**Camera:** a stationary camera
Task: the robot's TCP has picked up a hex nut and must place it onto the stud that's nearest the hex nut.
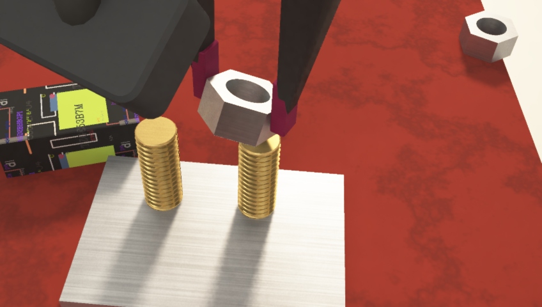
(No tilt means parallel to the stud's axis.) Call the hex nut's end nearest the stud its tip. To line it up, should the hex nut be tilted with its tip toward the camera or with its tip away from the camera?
Tilt it 15° with its tip away from the camera.
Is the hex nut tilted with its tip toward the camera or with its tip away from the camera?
It's tilted 15° with its tip toward the camera.
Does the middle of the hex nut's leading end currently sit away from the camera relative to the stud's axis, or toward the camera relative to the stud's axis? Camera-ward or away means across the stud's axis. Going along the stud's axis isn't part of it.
away
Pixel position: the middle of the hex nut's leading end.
(237, 123)
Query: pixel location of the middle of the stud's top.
(259, 138)
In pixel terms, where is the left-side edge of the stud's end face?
(239, 138)
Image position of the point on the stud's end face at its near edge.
(259, 153)
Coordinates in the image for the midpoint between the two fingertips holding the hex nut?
(243, 109)
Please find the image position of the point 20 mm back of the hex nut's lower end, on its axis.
(247, 91)
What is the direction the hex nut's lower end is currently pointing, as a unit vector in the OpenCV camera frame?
[-0.31, 0.81, 0.50]
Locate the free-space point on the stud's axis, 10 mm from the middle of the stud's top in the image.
(260, 125)
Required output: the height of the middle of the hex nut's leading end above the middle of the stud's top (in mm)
9.7 mm
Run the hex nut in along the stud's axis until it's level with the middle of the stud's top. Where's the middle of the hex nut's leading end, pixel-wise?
(237, 135)
